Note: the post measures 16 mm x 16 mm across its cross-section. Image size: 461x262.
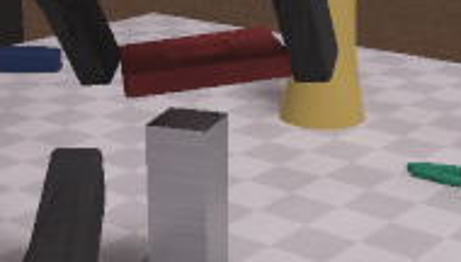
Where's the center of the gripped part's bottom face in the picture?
[201, 70]
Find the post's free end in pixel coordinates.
[187, 119]
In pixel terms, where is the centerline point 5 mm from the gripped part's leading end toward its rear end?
[199, 51]
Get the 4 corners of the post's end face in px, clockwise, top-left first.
[144, 125], [170, 107], [228, 113], [205, 132]
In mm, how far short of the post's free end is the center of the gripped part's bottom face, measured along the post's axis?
9.9 mm
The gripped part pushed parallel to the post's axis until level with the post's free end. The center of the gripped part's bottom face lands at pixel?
[202, 107]
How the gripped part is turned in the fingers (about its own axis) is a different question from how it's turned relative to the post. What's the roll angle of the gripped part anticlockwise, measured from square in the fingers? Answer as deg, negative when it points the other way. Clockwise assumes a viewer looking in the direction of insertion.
27
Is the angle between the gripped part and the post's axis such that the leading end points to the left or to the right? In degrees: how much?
right, 6 degrees
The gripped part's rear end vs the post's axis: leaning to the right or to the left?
left
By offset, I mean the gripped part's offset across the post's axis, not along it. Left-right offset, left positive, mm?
-3.8 mm
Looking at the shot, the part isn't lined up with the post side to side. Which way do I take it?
Left
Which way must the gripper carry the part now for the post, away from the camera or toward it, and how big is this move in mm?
Toward the camera, 9.7 mm.
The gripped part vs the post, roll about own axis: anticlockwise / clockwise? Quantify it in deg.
anticlockwise, 27 degrees
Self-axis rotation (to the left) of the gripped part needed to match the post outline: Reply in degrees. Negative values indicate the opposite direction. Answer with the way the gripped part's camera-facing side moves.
27
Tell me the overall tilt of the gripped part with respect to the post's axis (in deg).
6 degrees
